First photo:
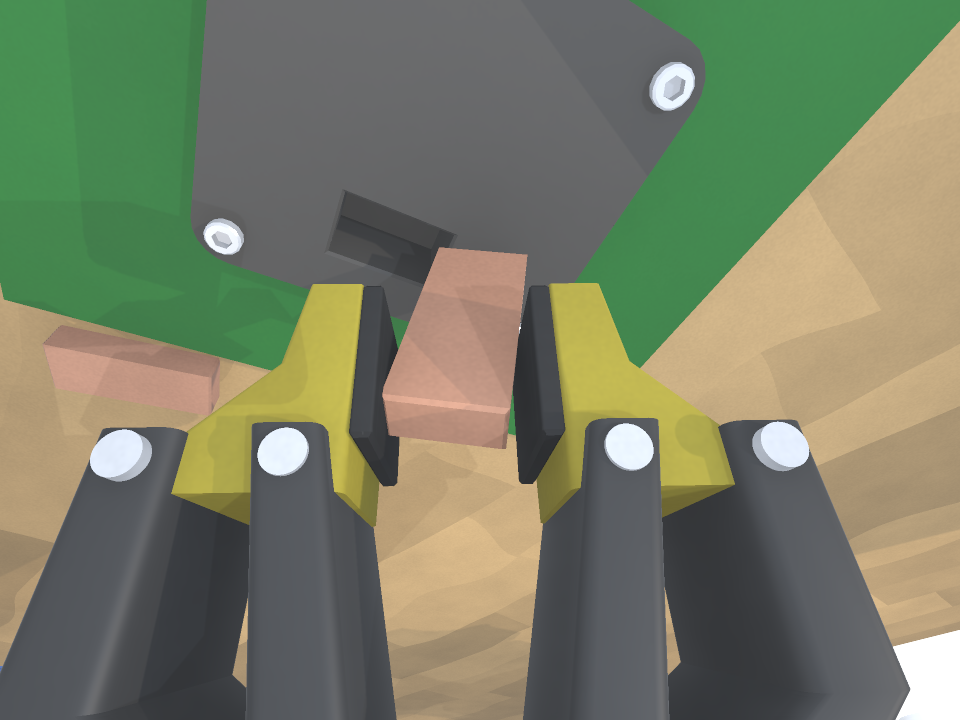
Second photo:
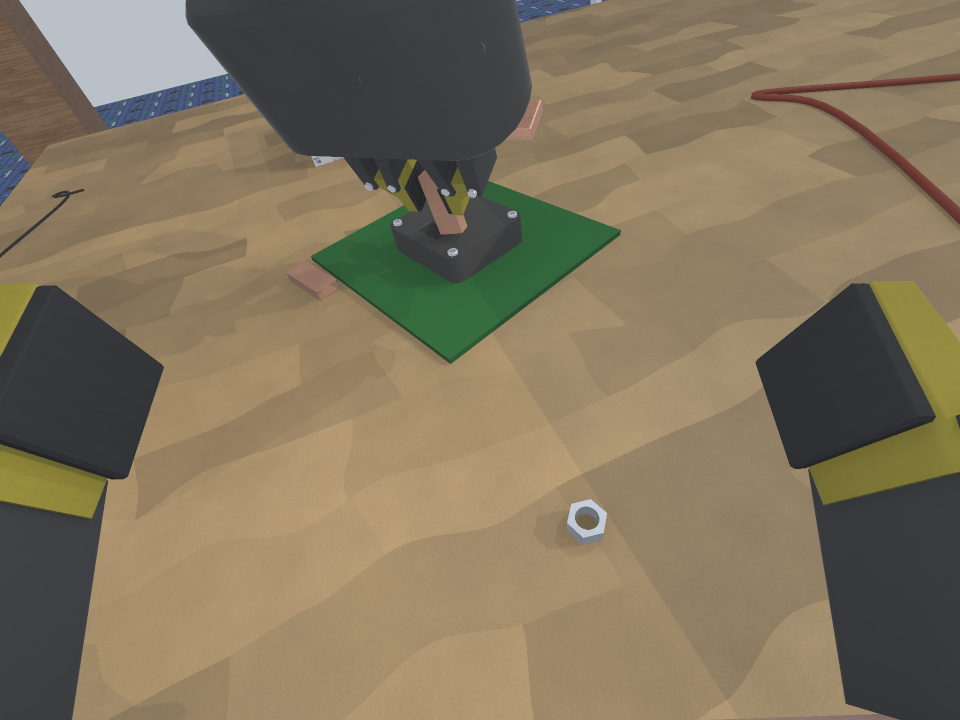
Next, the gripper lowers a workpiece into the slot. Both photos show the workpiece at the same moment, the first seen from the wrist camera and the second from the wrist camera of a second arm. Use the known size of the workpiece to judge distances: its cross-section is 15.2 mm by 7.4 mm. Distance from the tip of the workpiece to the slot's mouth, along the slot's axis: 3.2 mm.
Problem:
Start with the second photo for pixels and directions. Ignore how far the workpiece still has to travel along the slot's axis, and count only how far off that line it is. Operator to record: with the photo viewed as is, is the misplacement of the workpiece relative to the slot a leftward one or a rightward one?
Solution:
Rightward
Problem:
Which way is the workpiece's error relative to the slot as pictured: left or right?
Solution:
Right
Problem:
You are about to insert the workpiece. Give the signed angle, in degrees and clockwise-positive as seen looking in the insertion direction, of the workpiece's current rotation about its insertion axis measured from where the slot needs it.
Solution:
-24°
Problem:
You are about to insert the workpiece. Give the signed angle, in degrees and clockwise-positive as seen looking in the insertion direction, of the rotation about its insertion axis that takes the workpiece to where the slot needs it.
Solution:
+24°
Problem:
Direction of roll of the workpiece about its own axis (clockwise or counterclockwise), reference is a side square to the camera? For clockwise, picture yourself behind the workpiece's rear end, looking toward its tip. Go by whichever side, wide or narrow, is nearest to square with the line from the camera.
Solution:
clockwise
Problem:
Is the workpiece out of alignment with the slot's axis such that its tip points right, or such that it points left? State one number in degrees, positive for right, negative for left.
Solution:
9
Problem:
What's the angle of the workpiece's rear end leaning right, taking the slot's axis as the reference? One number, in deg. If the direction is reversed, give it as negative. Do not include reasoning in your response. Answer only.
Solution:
-9
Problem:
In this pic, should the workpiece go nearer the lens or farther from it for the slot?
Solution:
Farther
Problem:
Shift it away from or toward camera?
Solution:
Away
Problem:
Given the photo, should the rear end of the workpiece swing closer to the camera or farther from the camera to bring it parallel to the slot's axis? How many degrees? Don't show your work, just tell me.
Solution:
closer, 6°
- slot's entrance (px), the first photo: [390, 244]
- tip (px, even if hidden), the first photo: [482, 268]
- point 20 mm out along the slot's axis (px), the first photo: [379, 311]
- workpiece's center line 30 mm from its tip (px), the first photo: [453, 387]
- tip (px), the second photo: [454, 231]
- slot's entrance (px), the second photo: [434, 230]
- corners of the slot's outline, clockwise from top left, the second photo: [417, 229], [431, 221], [451, 230], [436, 239]
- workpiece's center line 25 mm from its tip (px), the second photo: [439, 191]
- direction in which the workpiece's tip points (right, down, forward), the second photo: [0.30, 0.70, 0.65]
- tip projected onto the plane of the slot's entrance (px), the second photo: [455, 235]
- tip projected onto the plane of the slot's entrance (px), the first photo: [481, 259]
